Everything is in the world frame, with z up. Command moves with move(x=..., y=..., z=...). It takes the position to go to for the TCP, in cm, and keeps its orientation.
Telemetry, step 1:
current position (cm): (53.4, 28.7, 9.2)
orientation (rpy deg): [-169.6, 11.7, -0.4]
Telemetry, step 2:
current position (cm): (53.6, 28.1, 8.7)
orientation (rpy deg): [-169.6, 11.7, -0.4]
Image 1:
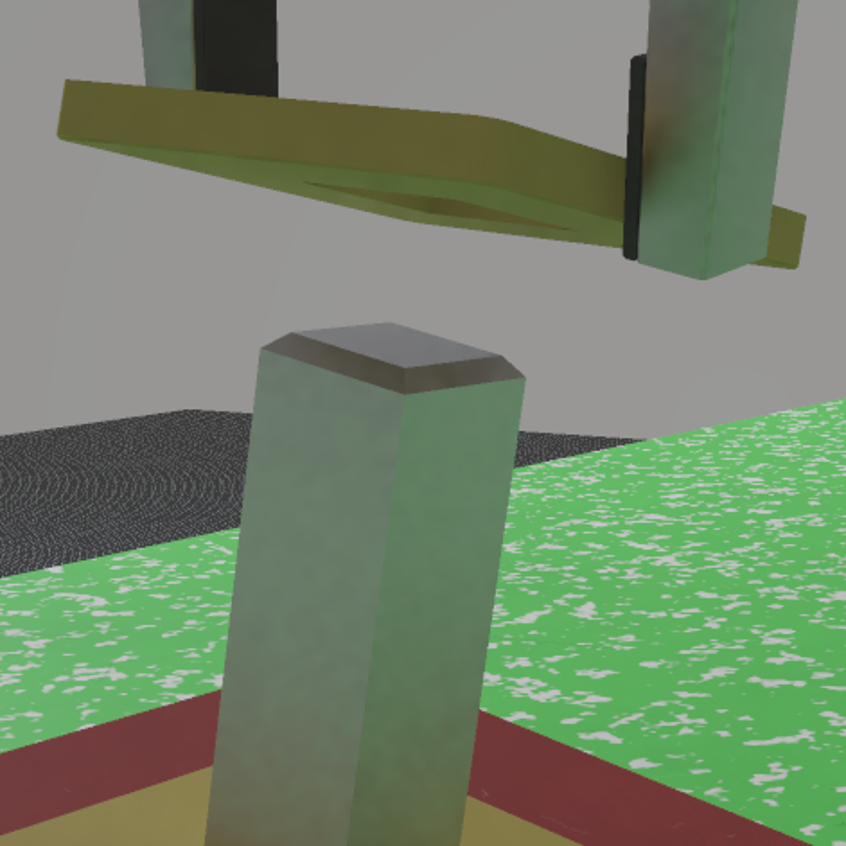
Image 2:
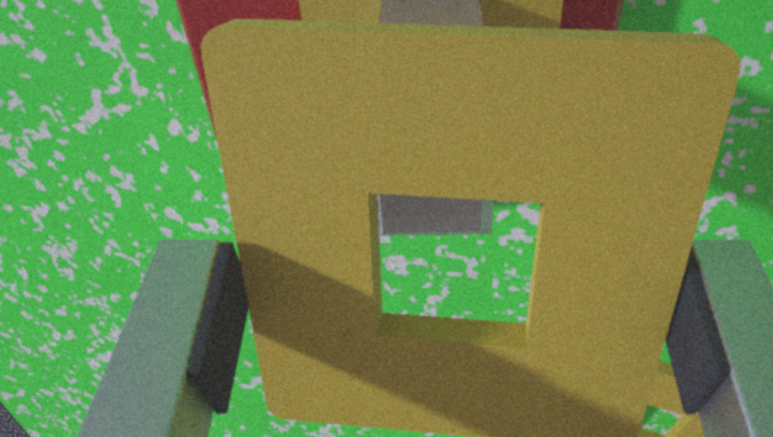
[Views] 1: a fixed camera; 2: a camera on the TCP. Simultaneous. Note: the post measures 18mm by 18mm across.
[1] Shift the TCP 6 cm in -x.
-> move(x=47.6, y=28.1, z=8.7)

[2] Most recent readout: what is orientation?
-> [-169.6, 11.7, -0.4]

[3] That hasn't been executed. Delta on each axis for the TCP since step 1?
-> (0.2, -0.6, -0.5)
